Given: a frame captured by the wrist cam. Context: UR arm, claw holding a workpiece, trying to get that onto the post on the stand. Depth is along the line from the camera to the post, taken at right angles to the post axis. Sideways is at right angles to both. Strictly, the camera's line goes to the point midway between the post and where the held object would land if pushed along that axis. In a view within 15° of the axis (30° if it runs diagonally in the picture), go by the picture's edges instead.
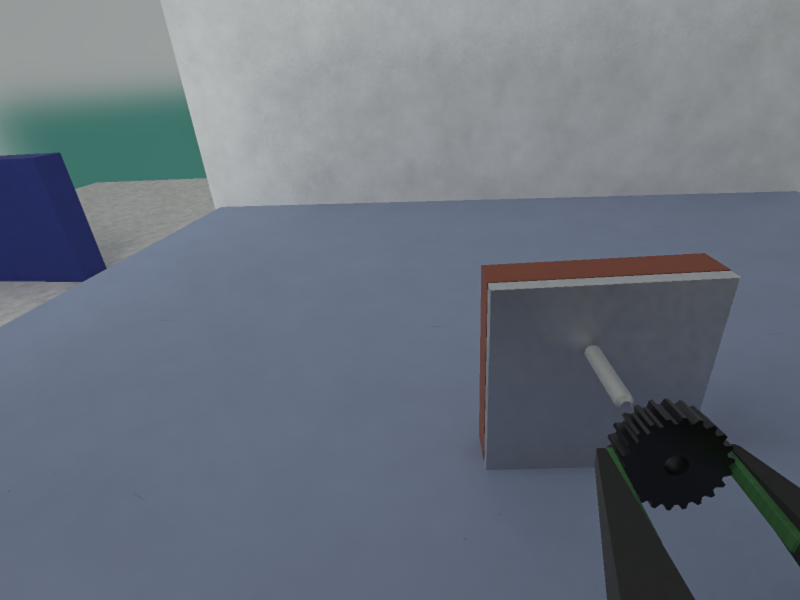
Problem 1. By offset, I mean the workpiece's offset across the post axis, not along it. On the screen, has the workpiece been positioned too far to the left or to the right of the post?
It has been positioned too far to the right.
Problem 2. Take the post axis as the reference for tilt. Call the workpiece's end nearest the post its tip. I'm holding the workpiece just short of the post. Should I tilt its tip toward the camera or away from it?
Toward the camera.
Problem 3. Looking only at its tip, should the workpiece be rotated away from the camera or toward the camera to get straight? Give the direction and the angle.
Toward the camera, 10°
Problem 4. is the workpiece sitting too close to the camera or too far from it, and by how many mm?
too close to the camera, 1.7 mm
